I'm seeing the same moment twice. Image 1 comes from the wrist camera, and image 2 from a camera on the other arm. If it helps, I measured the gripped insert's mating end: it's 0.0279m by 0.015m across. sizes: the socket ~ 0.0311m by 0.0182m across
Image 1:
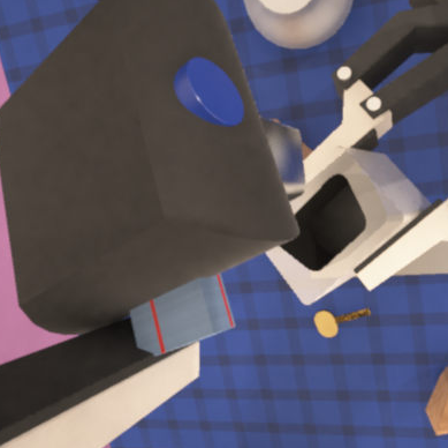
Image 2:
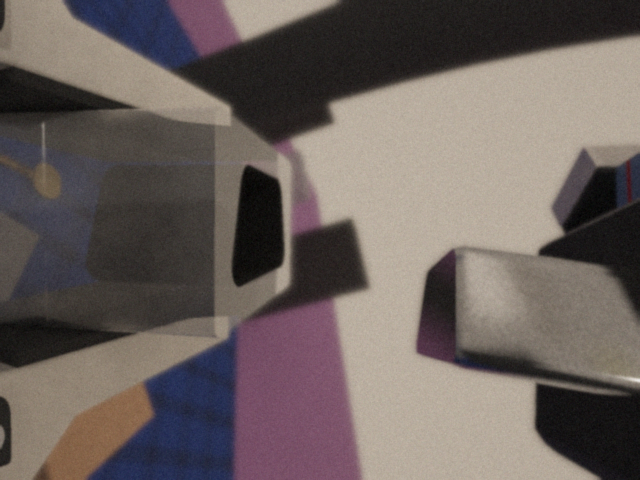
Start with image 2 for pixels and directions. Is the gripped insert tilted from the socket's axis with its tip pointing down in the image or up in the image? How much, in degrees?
6.6° up
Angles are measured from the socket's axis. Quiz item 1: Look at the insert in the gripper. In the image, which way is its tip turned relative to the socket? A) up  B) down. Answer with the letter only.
A
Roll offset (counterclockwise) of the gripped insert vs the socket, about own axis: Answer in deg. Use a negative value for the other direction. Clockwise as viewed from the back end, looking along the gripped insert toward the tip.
-17.6
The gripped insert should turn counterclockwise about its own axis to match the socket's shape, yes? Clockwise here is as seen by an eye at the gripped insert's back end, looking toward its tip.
Yes
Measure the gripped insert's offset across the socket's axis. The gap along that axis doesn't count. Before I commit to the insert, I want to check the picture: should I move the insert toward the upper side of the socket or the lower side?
Move it toward the upper side in the picture.
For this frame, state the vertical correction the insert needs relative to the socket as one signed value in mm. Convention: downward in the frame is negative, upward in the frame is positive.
+12.5 mm
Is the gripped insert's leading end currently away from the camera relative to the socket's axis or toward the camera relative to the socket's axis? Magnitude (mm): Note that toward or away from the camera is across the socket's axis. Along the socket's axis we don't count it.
6.1 mm toward
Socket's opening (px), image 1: (322, 227)
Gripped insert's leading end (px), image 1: (264, 182)
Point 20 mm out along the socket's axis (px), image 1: (290, 236)
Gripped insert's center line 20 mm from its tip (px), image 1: (203, 174)
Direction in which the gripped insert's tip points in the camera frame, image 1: [0.51, 0.07, 0.86]
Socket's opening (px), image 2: (265, 224)
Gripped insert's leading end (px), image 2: (434, 307)
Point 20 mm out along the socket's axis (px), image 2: (379, 226)
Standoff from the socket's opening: 28.1 mm
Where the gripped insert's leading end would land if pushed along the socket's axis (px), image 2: (250, 298)
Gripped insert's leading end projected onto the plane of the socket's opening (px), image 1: (314, 181)
